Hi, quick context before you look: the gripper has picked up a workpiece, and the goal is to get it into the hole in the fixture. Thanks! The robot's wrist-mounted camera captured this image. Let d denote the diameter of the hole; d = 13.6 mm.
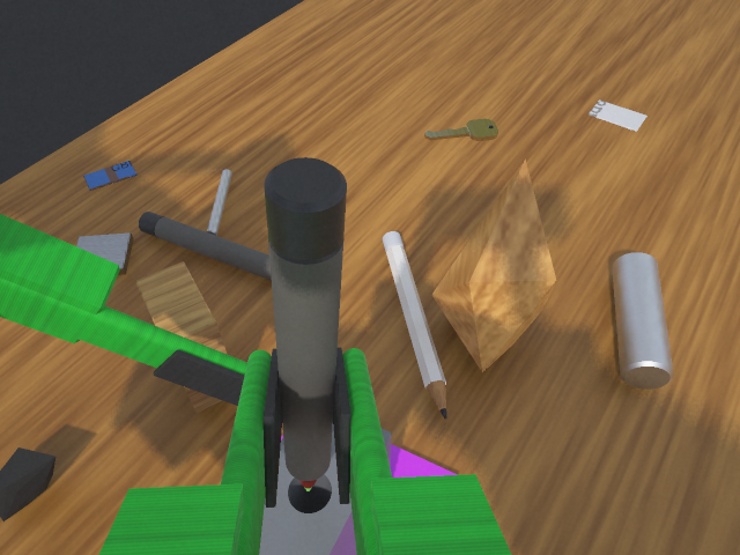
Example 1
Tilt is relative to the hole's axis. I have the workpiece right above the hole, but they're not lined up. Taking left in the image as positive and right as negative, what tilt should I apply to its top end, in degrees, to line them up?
4°
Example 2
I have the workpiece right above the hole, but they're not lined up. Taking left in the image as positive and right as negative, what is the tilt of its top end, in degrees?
-4°
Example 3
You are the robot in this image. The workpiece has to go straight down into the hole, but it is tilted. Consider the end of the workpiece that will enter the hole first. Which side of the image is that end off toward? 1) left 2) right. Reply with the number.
1
